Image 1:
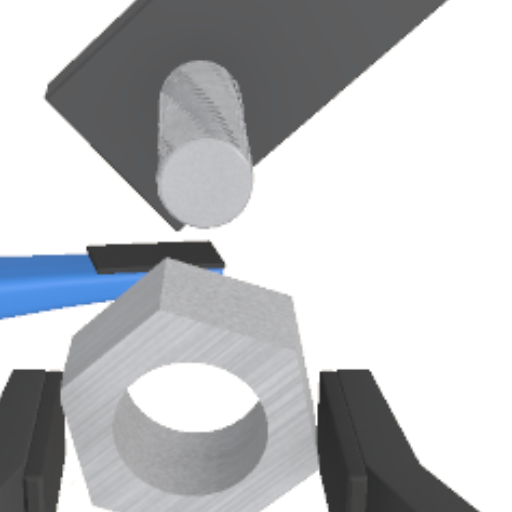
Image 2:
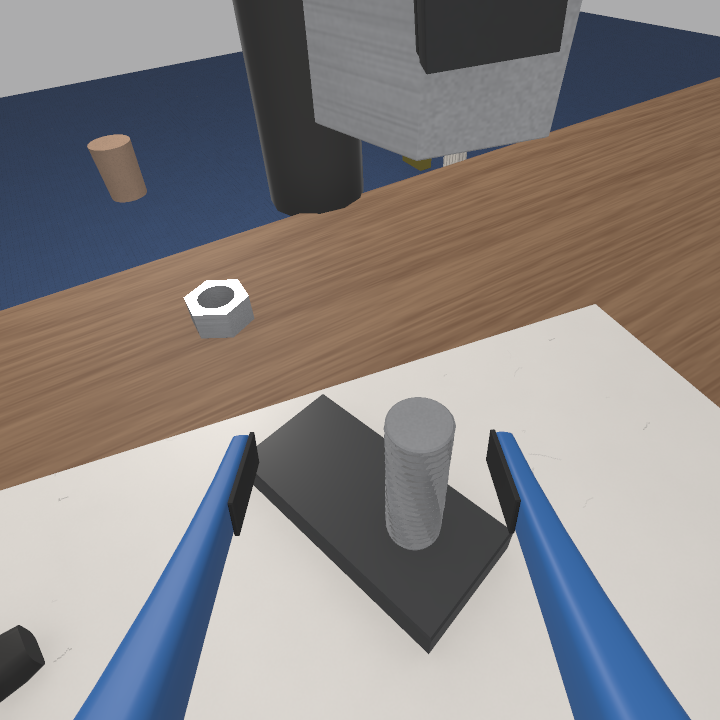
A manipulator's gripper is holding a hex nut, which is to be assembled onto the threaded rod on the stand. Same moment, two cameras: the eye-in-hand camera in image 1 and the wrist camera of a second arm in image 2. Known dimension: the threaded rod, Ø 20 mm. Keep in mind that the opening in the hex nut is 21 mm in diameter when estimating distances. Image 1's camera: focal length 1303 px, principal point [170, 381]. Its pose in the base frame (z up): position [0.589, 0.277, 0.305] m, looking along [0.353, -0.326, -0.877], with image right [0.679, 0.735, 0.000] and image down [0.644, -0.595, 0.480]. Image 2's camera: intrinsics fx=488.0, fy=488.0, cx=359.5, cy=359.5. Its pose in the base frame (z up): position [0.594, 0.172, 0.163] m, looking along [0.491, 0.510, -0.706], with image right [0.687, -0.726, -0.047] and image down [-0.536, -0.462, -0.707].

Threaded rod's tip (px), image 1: [205, 185]
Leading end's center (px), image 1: [194, 371]
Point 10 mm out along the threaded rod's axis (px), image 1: [206, 202]
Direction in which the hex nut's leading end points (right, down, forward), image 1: [0.05, -0.48, 0.87]
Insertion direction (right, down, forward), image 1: [0.00, -0.48, 0.88]
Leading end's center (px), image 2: [435, 104]
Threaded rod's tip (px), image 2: [419, 422]
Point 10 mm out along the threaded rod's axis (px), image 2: [421, 398]
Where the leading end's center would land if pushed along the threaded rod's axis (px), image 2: [416, 433]
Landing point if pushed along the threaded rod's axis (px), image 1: [188, 178]

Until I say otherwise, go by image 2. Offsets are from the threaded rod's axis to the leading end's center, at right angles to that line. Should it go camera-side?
No.

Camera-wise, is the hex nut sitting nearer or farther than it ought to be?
nearer

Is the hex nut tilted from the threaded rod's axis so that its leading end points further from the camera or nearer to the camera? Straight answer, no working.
Further

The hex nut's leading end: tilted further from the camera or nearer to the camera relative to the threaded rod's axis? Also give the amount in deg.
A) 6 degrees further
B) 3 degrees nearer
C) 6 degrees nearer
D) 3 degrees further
D

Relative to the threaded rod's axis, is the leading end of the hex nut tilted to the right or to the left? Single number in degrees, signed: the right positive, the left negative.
-1

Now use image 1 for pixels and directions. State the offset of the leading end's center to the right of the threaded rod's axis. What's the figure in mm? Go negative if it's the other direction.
-3.5

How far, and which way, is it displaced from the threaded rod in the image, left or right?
3.5 mm left
